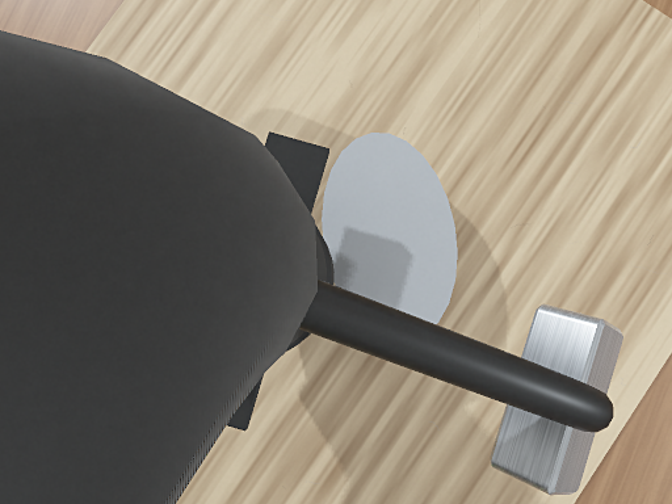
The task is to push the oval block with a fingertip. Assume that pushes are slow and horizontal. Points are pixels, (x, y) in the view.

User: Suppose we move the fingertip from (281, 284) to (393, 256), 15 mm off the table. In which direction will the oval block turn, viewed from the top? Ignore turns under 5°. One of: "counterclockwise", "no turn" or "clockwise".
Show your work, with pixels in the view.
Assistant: In the view, it goes mostly right.
The center of mass is at (387, 239).
The push's line passes below the center of mass.
Pushing right, below the center of mass, turns it counterclockwise.
Answer: counterclockwise
